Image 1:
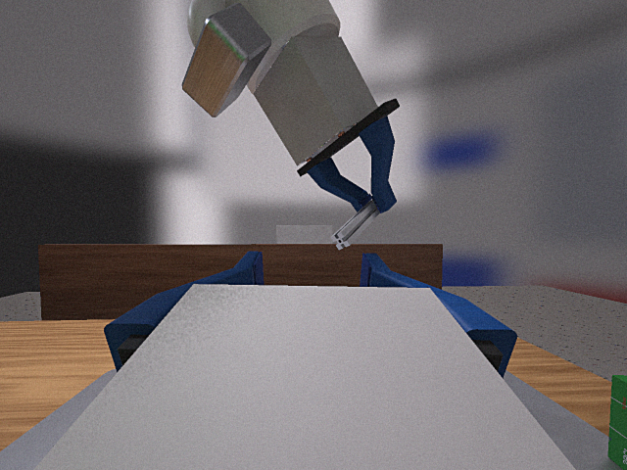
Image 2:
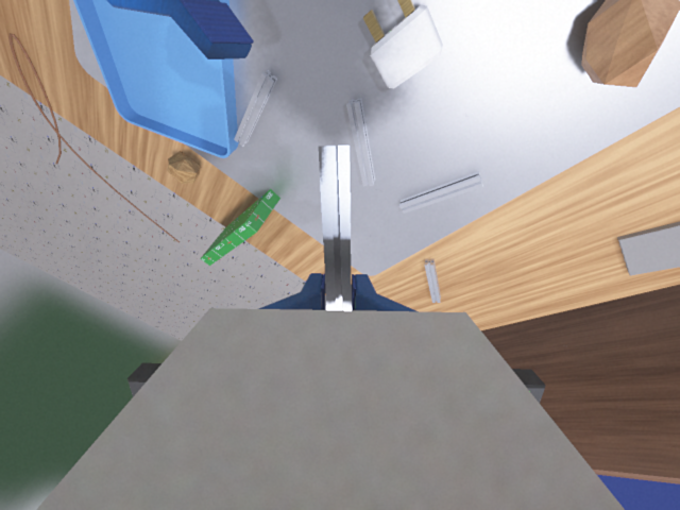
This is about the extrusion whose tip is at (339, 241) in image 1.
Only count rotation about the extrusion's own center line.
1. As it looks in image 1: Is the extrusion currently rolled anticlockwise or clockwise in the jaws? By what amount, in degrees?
Anticlockwise, 3 degrees
